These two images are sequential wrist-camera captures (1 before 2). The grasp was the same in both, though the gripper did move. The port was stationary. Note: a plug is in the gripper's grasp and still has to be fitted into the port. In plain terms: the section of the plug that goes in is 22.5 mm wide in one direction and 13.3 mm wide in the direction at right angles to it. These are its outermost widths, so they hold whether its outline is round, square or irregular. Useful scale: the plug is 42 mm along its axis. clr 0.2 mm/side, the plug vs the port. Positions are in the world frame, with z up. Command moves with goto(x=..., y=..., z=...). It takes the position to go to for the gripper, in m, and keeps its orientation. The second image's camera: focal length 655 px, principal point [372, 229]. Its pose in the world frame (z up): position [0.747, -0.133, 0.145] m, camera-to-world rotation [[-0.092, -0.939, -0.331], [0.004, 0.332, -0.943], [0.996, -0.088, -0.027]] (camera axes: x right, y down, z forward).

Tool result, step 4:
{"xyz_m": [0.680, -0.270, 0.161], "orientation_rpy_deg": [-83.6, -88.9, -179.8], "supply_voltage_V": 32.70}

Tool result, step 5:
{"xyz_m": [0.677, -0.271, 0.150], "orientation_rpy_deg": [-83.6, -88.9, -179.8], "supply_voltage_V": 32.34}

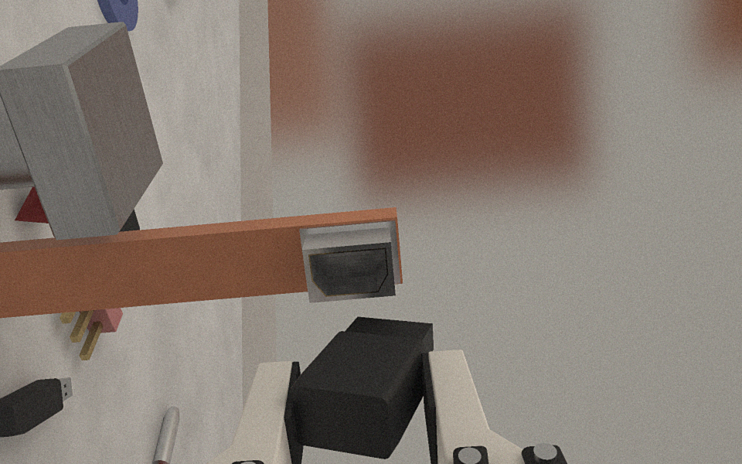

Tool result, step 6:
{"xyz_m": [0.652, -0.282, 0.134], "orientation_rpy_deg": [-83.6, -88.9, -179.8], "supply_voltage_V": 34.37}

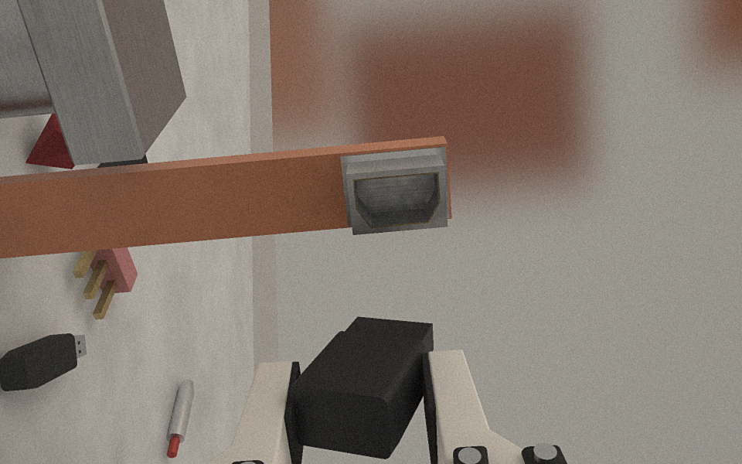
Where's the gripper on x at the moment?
0.652
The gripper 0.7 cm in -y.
goto(x=0.652, y=-0.289, z=0.134)
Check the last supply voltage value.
34.37 V
